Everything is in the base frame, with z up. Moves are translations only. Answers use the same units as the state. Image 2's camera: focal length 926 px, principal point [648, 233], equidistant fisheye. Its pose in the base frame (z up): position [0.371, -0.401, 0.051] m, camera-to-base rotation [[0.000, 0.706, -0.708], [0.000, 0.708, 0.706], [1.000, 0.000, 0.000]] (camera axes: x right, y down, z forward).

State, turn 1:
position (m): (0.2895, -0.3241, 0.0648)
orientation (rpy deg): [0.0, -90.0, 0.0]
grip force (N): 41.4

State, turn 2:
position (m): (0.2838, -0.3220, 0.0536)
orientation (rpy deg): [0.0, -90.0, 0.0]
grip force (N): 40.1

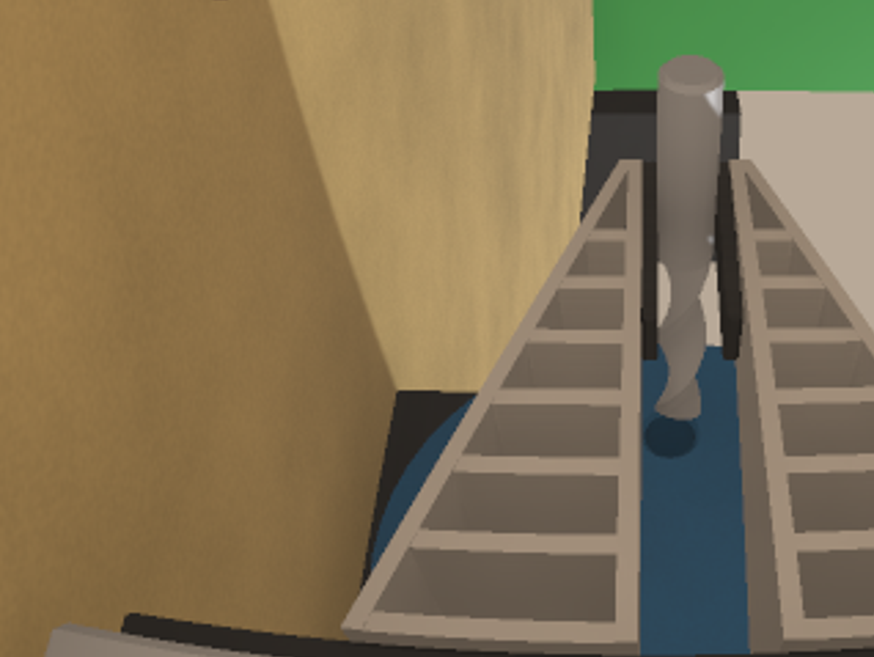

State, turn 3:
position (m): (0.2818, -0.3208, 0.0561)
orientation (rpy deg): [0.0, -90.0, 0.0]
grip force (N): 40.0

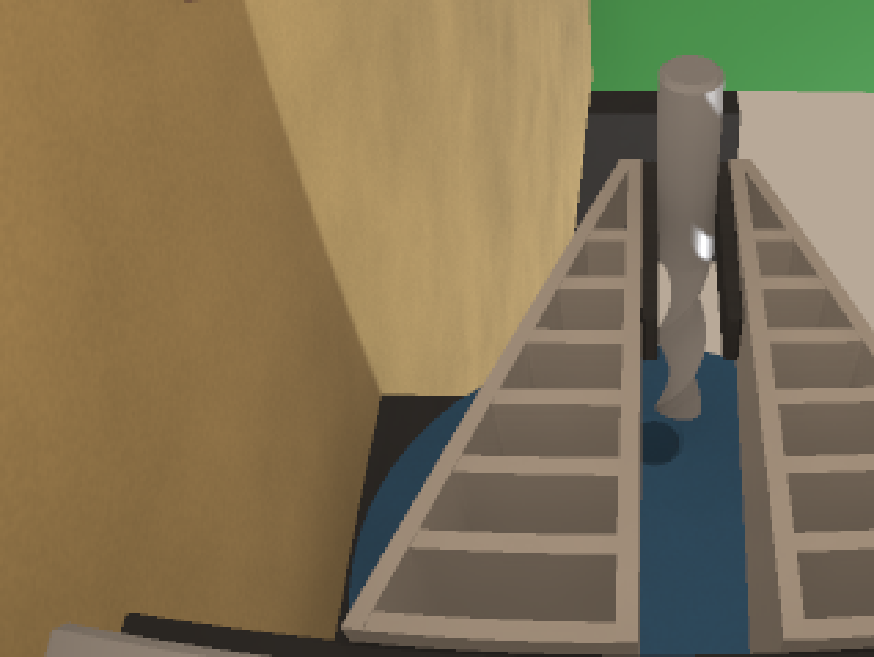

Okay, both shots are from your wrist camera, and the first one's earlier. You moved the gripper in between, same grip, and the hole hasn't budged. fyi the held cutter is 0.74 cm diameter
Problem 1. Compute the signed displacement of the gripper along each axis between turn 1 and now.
(-0.0077, 0.0033, -0.0087)
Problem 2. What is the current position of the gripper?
(0.2818, -0.3208, 0.0561)
